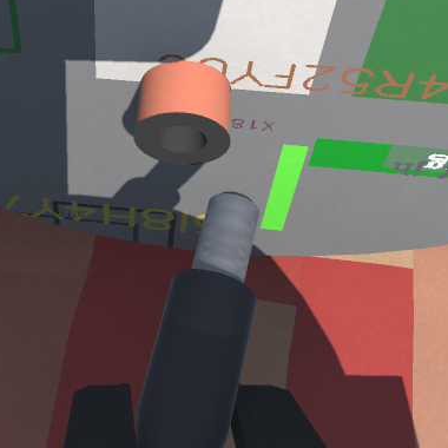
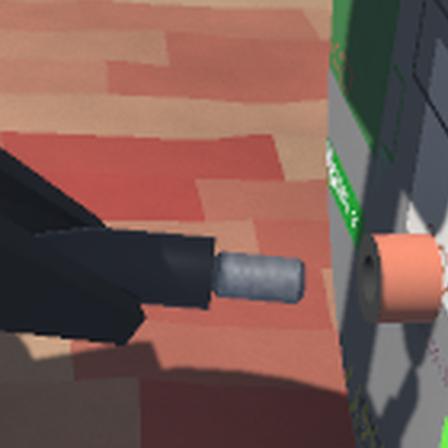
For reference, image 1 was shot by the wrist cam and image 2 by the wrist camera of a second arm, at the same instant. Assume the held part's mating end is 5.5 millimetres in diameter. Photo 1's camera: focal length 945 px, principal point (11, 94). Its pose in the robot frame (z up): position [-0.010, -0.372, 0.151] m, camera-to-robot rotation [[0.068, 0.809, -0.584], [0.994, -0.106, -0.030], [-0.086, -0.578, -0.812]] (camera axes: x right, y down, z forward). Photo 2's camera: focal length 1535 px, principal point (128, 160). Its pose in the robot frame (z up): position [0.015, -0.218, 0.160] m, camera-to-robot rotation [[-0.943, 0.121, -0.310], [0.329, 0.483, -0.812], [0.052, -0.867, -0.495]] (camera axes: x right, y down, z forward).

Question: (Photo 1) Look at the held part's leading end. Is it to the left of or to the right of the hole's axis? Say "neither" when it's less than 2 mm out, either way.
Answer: Right

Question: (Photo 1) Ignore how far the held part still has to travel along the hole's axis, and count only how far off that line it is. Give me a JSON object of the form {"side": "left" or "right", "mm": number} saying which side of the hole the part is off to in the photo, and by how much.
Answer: {"side": "right", "mm": 6.4}

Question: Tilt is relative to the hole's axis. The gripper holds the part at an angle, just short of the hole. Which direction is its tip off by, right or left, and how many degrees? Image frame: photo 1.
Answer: Right, 10 degrees

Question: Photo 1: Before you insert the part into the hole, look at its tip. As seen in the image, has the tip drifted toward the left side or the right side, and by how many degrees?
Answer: The right side, 10 degrees

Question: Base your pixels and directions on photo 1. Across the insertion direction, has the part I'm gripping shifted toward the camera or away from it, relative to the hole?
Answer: It has shifted toward the camera.

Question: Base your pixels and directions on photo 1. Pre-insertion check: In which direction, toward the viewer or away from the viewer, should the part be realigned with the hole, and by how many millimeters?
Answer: Away from the viewer, 3.7 mm

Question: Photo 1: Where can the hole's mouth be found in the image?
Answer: (181, 139)

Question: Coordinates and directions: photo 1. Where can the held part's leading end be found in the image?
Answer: (235, 201)

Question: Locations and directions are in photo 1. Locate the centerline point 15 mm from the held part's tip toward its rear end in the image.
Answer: (205, 325)

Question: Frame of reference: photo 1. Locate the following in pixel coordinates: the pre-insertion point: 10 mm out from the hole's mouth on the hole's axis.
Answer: (176, 212)

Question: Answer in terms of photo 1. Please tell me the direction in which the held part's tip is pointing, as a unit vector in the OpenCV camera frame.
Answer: [0.33, -0.78, 0.53]

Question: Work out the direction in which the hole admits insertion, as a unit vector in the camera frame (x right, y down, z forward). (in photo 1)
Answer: [0.16, -0.81, 0.56]

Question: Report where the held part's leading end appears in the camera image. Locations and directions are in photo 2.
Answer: (304, 281)

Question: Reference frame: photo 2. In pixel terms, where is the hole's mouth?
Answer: (369, 279)

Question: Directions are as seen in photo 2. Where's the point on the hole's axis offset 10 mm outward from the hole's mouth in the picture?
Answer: (290, 280)

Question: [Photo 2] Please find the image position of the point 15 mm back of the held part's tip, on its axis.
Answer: (178, 270)

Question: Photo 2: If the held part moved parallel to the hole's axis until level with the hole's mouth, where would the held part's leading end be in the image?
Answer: (386, 280)

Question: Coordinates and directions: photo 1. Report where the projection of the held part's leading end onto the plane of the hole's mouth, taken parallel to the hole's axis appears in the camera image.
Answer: (237, 125)
